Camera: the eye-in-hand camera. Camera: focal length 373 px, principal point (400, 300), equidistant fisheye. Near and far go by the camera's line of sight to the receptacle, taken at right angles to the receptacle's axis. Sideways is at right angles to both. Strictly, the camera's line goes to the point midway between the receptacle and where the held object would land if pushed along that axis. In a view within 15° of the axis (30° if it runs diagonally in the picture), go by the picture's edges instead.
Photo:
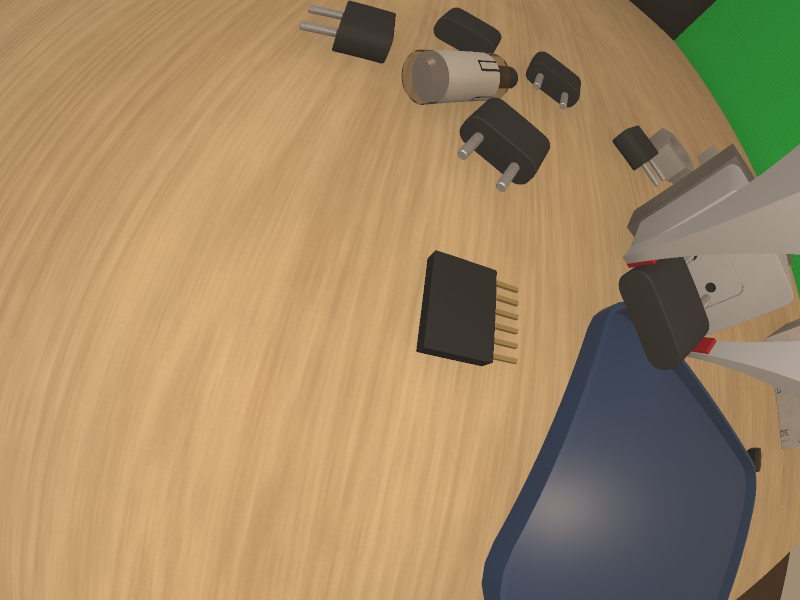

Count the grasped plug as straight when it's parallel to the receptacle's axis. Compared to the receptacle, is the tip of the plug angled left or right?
Right.
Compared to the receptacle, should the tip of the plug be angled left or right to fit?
Left.
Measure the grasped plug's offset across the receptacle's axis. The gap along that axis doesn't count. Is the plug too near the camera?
Yes
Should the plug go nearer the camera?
No
